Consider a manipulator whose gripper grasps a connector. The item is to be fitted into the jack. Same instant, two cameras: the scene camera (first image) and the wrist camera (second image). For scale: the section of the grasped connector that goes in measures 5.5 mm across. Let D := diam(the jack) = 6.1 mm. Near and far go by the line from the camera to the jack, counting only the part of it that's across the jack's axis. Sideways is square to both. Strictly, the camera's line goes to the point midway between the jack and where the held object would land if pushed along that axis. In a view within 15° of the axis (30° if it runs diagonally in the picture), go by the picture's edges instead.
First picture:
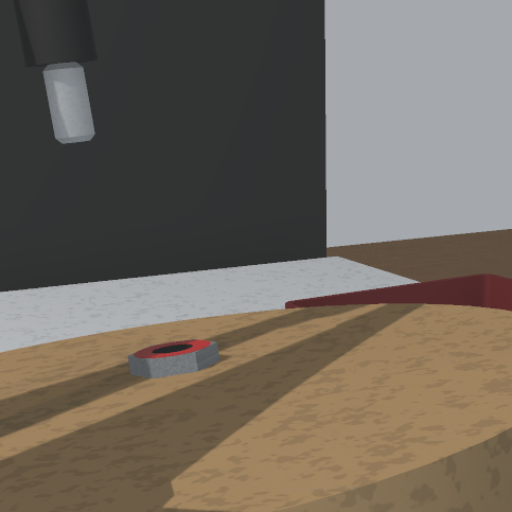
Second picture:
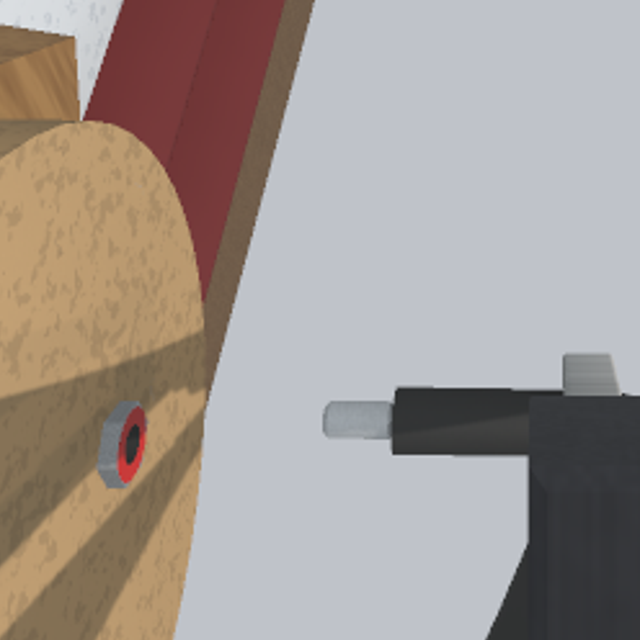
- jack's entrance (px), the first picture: (172, 349)
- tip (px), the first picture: (76, 142)
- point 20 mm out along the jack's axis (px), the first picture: (148, 216)
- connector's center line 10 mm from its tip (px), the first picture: (63, 70)
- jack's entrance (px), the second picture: (132, 444)
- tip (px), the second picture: (324, 419)
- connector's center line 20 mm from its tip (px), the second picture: (452, 421)
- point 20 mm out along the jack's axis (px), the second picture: (257, 445)
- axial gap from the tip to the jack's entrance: 31.8 mm
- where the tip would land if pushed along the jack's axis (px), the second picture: (120, 416)
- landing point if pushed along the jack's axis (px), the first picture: (116, 357)
